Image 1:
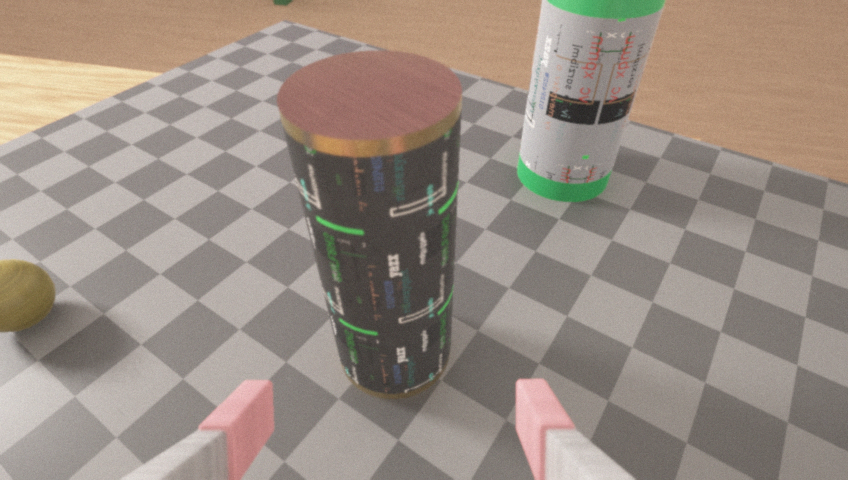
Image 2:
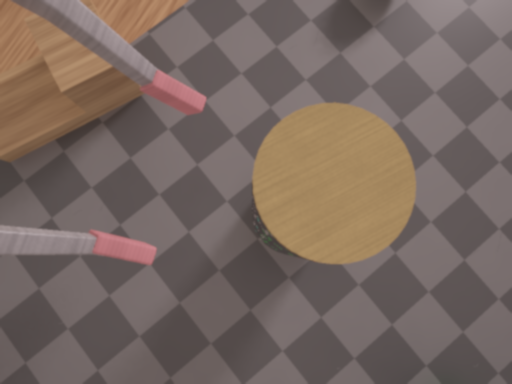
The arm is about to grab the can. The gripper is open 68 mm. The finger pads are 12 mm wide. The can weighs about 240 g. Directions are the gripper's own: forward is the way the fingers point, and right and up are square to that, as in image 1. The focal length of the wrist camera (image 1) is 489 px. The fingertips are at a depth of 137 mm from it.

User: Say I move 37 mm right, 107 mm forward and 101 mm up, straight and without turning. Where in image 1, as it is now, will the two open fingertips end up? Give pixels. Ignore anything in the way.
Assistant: (413, 110) and (554, 108)

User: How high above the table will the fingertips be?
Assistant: 81 mm

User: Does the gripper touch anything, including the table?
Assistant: Yes
